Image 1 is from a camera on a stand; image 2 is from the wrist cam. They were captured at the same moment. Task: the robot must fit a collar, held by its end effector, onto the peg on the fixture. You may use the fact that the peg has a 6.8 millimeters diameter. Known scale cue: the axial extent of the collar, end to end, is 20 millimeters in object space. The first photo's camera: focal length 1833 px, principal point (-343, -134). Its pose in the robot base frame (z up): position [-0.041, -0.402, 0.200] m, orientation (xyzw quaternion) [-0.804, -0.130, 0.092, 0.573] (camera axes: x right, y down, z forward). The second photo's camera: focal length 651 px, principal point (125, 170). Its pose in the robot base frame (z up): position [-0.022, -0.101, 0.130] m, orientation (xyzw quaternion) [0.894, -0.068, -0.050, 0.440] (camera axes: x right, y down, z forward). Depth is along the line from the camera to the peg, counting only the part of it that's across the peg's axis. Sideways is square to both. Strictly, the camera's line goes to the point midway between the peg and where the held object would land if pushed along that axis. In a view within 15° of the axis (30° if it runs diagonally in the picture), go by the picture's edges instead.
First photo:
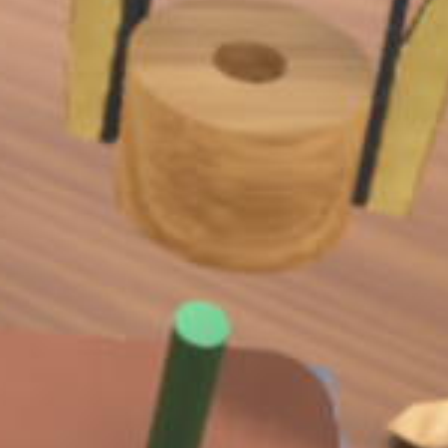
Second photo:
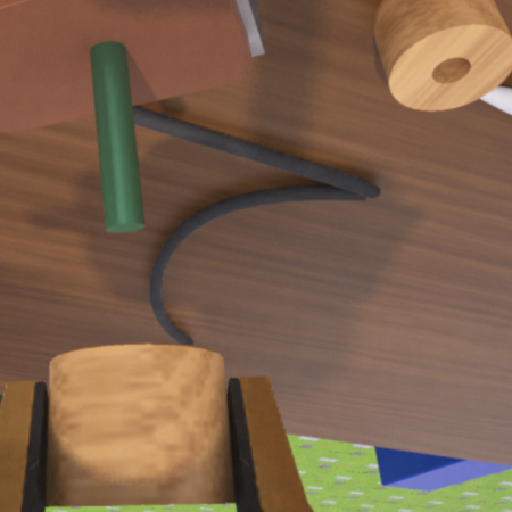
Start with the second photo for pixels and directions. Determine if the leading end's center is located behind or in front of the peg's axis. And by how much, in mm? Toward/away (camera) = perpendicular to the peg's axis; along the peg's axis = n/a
2.1 mm in front
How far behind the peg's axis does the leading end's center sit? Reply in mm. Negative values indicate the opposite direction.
-2.1
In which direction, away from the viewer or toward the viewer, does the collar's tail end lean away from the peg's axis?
toward
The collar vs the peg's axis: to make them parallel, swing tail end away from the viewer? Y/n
yes
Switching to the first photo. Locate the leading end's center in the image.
(229, 198)
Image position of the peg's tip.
(202, 323)
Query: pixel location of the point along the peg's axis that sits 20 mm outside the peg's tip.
(225, 221)
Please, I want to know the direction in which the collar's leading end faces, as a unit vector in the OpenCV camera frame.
[0.04, 0.87, 0.49]
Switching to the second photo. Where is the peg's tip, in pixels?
(125, 228)
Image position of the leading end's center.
(136, 361)
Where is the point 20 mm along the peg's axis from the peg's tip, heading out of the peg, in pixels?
(137, 350)
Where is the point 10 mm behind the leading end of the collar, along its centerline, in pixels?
(138, 430)
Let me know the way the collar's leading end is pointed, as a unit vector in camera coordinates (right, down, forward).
[-0.02, -0.89, 0.46]
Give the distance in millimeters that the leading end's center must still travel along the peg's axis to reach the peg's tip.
21.6 mm
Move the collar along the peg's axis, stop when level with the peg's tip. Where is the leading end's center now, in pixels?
(123, 225)
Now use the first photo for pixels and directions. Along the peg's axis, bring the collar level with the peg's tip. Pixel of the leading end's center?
(203, 310)
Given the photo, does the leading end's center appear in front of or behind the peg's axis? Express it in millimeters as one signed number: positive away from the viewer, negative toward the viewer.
2.1
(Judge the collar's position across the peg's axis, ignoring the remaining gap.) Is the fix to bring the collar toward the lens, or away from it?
Toward the lens, 2.1 mm.
